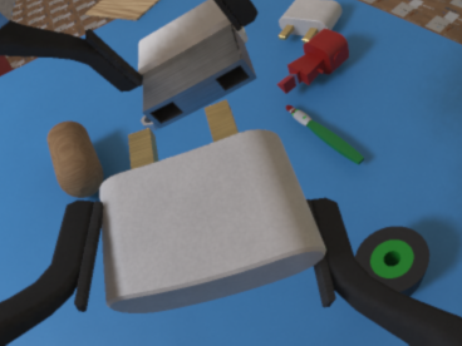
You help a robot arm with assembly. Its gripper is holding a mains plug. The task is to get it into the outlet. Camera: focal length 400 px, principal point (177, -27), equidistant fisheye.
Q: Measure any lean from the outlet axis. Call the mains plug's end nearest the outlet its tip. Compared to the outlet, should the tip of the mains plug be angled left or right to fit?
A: Right.
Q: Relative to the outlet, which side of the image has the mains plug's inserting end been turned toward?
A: Left
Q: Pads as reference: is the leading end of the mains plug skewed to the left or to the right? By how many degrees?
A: 10 degrees left
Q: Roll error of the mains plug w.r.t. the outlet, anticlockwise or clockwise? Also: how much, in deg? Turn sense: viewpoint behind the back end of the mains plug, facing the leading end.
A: 12 degrees clockwise
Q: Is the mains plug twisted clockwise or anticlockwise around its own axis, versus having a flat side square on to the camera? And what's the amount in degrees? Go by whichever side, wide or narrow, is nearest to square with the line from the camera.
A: 14 degrees anticlockwise
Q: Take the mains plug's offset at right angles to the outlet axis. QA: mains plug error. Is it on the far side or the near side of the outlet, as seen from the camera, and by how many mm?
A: Far side, 0.9 mm
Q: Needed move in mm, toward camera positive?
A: 0.9 mm
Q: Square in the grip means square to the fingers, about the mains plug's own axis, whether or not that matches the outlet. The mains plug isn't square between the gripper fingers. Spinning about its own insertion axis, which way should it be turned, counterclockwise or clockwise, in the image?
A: clockwise
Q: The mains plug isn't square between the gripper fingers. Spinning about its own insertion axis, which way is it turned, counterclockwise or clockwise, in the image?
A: counterclockwise
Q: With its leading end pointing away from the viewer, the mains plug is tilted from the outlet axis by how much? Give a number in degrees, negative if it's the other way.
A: -4
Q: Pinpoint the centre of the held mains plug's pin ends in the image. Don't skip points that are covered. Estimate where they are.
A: (178, 120)
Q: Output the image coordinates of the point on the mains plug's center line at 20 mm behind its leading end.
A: (191, 183)
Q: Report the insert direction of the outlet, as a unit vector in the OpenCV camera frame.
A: [-0.07, -0.42, 0.90]
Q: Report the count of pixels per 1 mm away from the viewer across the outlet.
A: 2.5
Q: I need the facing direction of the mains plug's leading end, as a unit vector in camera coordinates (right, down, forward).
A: [-0.15, -0.48, 0.86]
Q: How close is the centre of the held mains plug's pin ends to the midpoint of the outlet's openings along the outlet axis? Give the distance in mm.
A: 7.8 mm
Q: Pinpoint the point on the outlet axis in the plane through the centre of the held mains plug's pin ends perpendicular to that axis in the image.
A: (201, 115)
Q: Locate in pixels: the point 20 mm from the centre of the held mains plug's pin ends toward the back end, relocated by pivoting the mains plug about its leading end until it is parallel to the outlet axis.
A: (184, 180)
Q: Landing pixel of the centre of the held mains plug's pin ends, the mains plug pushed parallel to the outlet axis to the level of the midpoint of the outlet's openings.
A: (176, 101)
